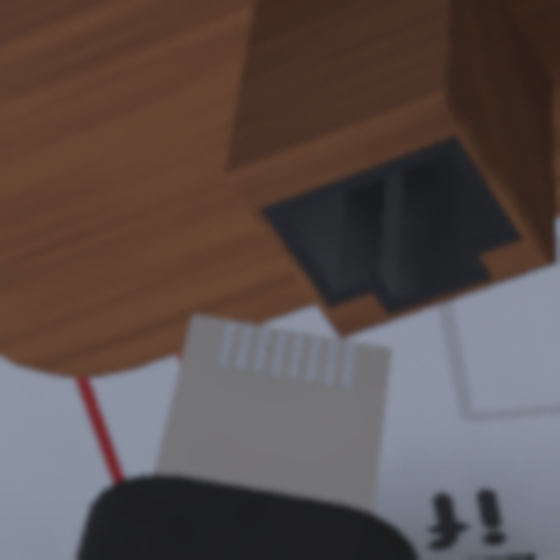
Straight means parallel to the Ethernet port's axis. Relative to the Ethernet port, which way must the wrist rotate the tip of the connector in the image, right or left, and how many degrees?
Left, 2 degrees
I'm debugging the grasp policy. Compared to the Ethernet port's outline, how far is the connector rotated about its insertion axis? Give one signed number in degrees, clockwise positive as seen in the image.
35°
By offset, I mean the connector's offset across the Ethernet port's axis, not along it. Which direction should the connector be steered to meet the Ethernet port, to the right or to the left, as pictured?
It should be steered to the right.
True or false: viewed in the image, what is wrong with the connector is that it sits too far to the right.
False
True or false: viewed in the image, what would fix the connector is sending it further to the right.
True
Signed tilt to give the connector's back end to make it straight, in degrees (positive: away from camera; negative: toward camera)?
+4°
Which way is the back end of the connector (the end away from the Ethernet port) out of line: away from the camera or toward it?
Toward it
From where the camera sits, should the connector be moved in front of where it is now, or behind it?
behind
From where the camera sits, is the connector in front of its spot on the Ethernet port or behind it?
in front
